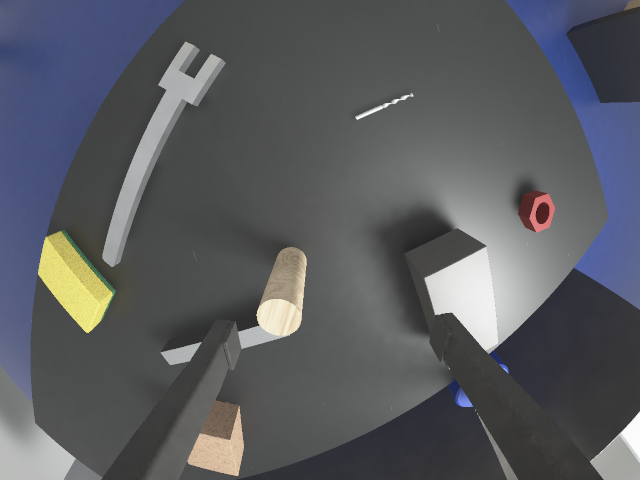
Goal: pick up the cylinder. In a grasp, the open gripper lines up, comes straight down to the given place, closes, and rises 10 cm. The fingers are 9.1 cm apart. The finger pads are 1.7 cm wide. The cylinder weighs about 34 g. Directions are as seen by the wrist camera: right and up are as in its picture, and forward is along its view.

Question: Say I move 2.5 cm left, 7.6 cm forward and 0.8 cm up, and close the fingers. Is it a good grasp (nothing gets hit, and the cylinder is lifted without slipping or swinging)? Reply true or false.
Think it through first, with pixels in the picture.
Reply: Open fingertips: [235, 287] and [358, 286]
Their height above the table: 5.9 cm
Way in: clear.
The fingers overlap it by 3.4 cm from their tips.
Width at the pads: 2.9 cm
Once gripped, the pads press on it about 5° from head-on.
Weight: about 34 g
Center of mass: [286, 284], 0.3 cm horizontally from the middle of where it's gripped
The pads can hold that.
Answer: true
